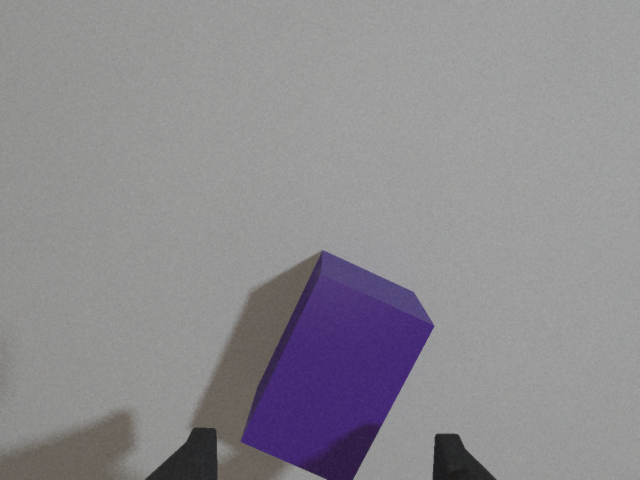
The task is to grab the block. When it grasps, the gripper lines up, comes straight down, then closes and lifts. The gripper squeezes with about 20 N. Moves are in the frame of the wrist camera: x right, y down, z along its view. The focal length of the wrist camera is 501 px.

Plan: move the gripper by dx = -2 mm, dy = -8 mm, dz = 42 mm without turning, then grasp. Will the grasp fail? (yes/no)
no

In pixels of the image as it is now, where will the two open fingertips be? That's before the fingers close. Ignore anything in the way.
[234, 387] and [402, 391]
